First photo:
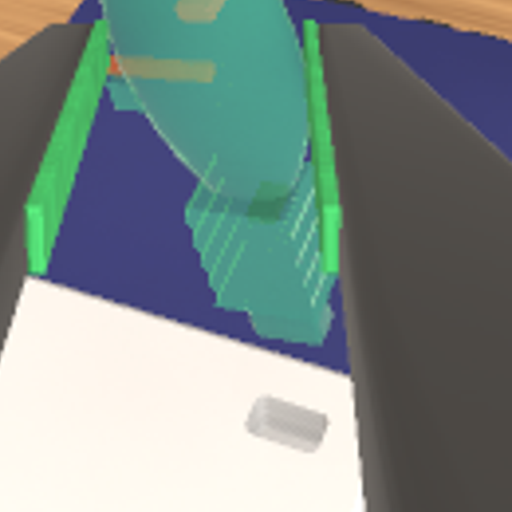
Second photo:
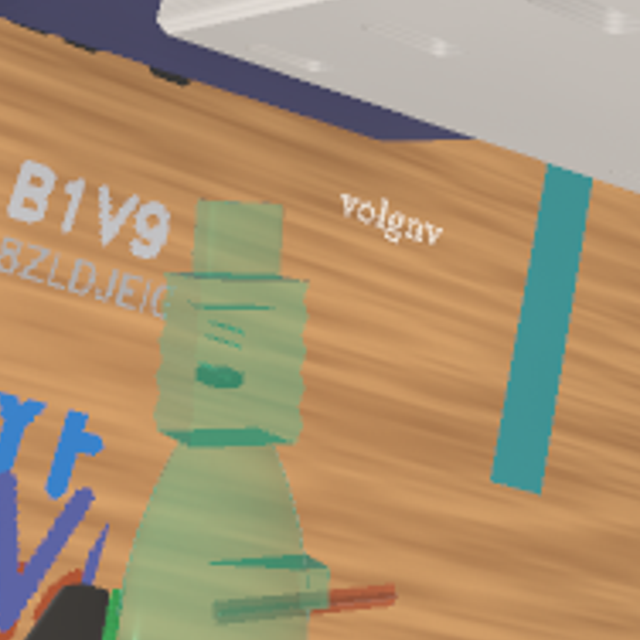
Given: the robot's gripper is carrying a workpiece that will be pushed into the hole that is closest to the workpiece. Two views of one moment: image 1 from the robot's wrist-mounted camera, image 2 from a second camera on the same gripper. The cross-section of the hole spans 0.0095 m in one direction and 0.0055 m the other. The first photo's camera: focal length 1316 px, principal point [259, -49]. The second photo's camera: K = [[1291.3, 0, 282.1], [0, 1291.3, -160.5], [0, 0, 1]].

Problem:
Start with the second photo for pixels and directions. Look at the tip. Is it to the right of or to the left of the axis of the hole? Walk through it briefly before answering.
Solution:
Tip at [240, 202], hole at [290, 58]
Gap along the axis ≈ 15.3 mm
Pushed straight in, it lands at [273, 59]
Its miss has a component of 16.3 px to the left
Scale that way ≈ 9.34 px/mm
Offset = 16.3 / 9.34 = 1.7 mm
Answer: left
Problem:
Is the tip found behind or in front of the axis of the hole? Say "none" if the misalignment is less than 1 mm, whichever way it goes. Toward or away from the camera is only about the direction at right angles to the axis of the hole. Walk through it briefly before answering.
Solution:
The second photo: tip at [240, 202], hole at [290, 58]
The first photo: tip at [294, 325], hole at [286, 423]
Let g be the gap along the axis, d the offset away from the second photo's camera, and s the offset to the right in the second photo
s ≈ -1.7 mm
In the second photo it looks 15.5 mm out along the axis: 0.98 g + 0.2 d = 15.5
In the first photo it looks 10.5 mm out along the axis: 0.52 g + 0.85 d - 0.04 s = 10.5
Solving: g = 15.2 mm, d = 3.0 mm
Answer: behind
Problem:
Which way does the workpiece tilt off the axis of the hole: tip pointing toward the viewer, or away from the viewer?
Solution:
toward
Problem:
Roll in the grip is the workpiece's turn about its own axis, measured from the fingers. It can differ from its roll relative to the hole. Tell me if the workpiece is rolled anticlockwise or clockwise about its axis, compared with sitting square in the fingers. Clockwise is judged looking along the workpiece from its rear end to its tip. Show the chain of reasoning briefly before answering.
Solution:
Across its tip, its midline runs from [204, 200] to [275, 203]
Square in the fingers, that would run from [201, 199] to [279, 204]
So it's rolled about 21° clockwise
Answer: clockwise
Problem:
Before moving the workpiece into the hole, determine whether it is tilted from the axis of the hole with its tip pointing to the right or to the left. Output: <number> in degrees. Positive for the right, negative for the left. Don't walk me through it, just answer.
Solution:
-10
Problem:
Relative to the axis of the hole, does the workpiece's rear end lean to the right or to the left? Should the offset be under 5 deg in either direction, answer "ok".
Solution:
right
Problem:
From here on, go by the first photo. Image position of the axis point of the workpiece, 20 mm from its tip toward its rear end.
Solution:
[254, 202]
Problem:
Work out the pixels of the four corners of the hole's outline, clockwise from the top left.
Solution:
[258, 392], [331, 416], [316, 456], [241, 431]
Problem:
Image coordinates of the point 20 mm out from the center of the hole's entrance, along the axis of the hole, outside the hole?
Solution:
[280, 324]
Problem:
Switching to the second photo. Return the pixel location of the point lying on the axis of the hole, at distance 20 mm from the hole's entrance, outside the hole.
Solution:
[246, 250]
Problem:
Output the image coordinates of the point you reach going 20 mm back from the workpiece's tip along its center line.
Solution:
[227, 409]
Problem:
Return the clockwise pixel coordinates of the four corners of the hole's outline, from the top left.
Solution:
[240, 47], [264, 42], [340, 69], [314, 72]
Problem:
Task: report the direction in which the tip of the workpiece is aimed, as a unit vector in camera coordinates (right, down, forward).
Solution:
[0.06, -0.96, 0.26]
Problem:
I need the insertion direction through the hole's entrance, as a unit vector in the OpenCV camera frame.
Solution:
[0.22, -0.91, 0.35]
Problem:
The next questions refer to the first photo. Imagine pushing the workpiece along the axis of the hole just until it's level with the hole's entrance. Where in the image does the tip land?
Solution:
[298, 400]
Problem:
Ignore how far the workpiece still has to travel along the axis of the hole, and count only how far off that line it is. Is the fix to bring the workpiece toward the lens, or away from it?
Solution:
Toward the lens, 3.1 mm.
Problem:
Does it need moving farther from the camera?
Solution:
No.
